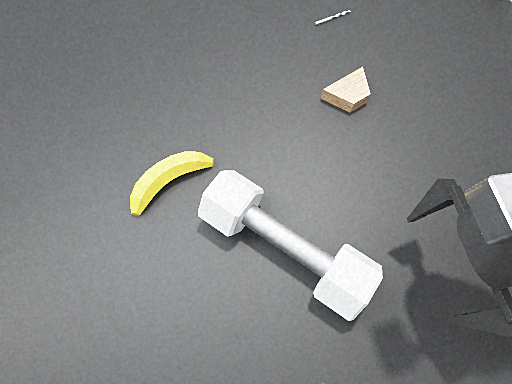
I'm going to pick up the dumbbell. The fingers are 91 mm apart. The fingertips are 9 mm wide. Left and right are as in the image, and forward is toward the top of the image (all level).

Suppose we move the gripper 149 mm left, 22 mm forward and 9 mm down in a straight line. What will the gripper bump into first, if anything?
The dumbbell
